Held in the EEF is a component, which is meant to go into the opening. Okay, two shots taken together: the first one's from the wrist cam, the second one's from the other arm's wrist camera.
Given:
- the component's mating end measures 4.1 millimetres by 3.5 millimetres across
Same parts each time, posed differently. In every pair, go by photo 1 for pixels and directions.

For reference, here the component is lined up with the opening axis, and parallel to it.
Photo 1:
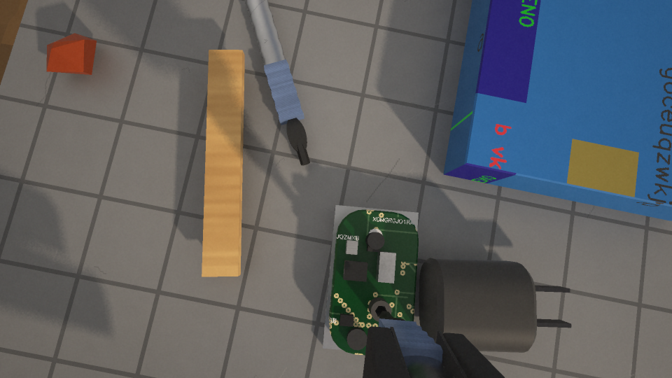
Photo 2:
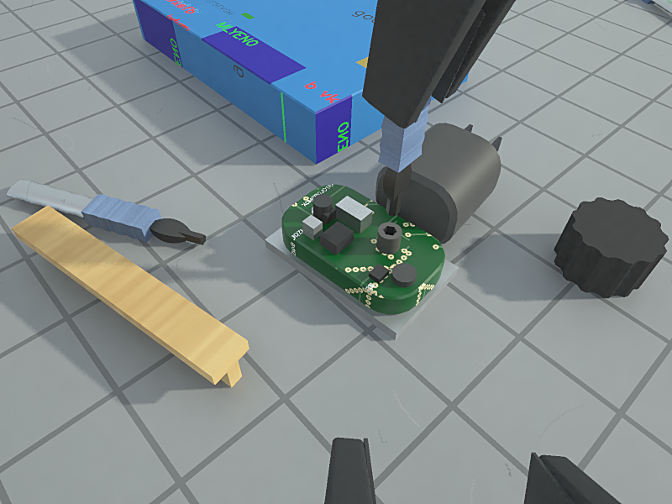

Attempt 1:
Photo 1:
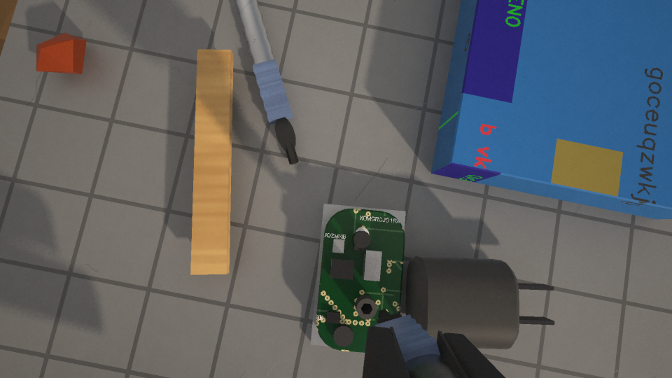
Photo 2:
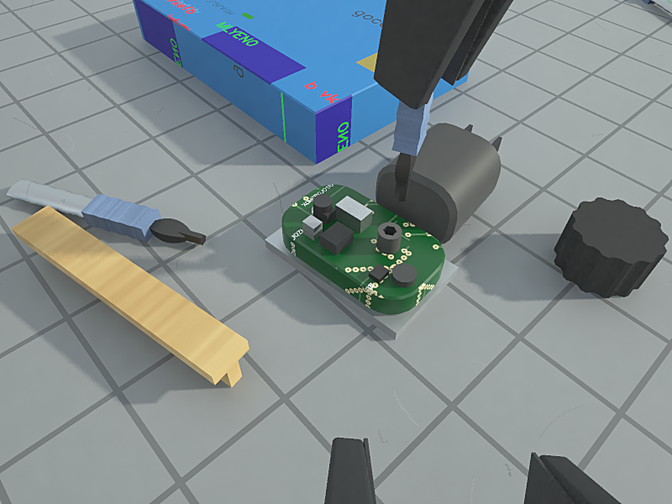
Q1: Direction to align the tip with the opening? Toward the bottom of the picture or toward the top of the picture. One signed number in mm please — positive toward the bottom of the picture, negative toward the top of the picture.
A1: 0.3
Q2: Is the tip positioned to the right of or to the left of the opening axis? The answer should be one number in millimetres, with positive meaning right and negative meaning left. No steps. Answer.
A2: 4.4
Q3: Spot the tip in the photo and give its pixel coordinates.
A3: (383, 314)

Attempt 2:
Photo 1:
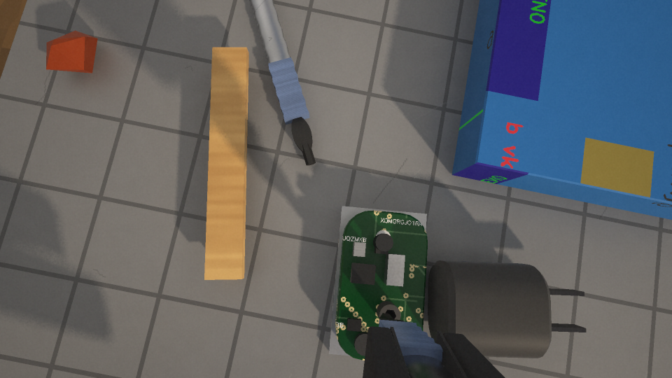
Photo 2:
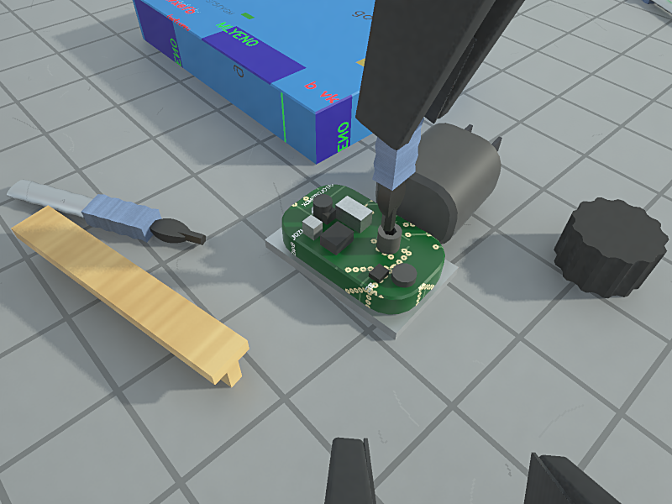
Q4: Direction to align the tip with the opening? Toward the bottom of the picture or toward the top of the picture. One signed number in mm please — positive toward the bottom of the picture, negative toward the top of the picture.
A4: -0.2
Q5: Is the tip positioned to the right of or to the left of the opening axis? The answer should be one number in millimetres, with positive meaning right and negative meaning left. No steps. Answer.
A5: -2.3
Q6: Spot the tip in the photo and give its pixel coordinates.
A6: (385, 318)

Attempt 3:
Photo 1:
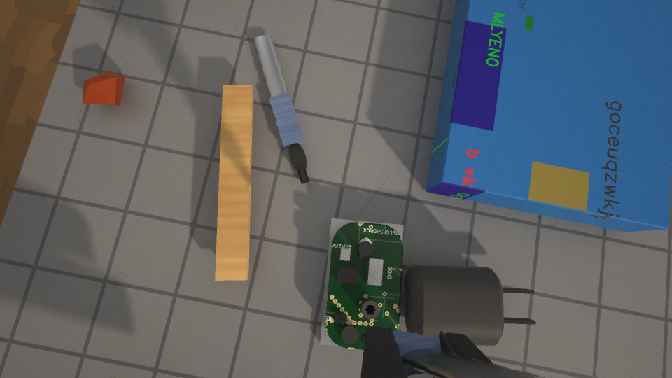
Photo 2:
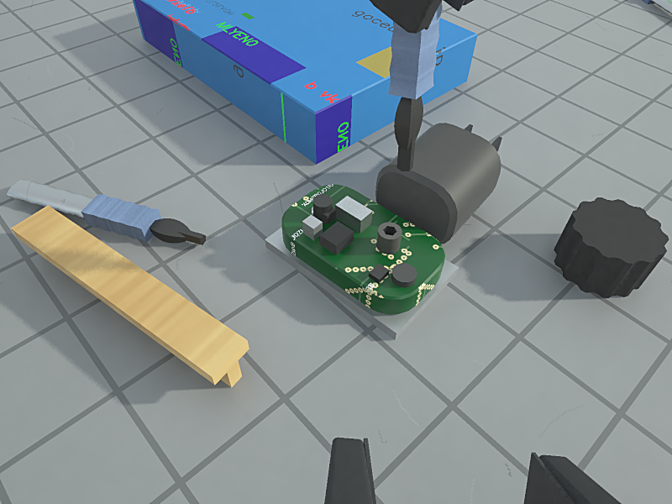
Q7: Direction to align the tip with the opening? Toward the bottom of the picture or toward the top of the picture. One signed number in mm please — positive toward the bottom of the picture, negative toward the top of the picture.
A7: -4.5
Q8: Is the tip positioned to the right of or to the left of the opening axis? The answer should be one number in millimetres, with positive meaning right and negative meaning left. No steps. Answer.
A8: -5.5
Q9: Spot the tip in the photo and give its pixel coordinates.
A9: (366, 339)

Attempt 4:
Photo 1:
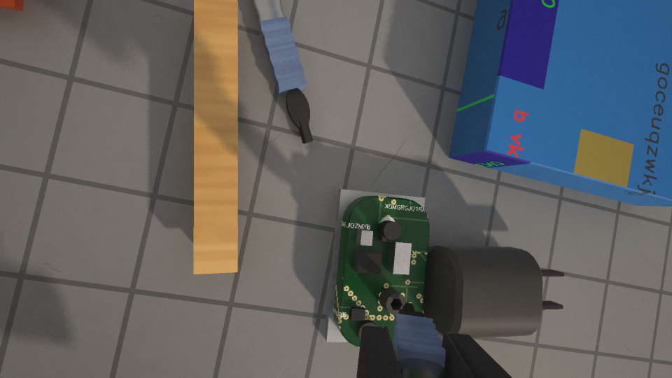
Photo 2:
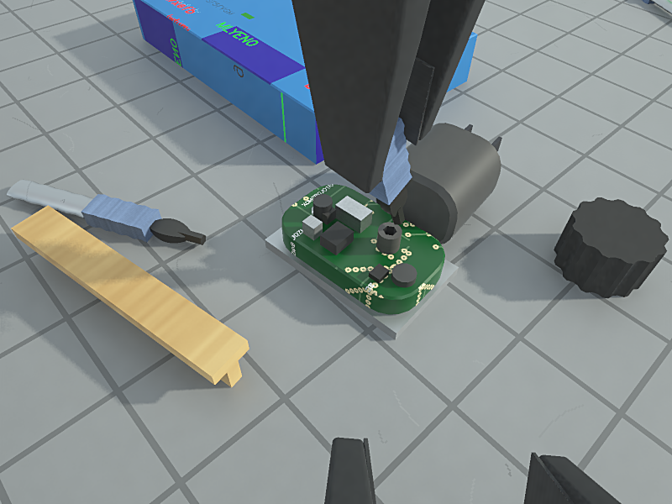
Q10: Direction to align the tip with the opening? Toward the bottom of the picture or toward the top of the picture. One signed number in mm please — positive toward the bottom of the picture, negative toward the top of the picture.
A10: -0.7
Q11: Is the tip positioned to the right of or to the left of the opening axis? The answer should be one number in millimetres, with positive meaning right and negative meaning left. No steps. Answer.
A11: 3.3
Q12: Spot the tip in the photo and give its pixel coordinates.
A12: (408, 308)

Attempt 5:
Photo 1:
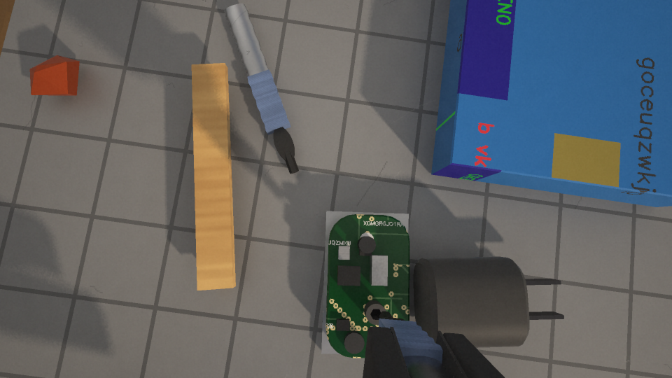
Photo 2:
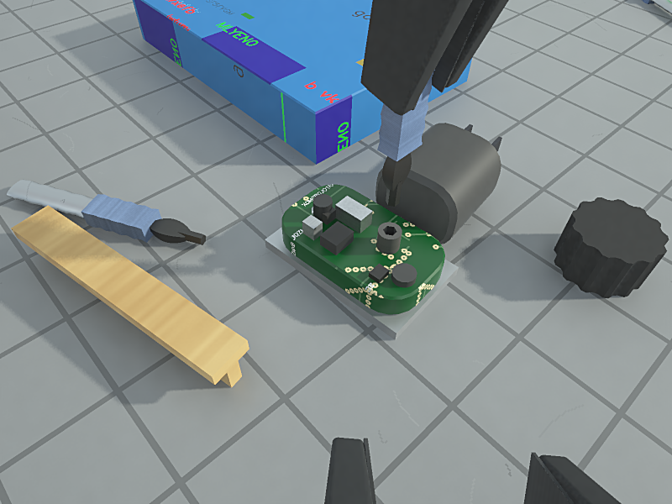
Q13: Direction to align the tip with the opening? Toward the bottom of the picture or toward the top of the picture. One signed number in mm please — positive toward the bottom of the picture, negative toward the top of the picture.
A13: 1.4
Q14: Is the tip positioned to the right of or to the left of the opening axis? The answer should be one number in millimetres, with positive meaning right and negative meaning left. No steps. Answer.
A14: 1.5
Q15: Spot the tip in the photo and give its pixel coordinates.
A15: (384, 316)
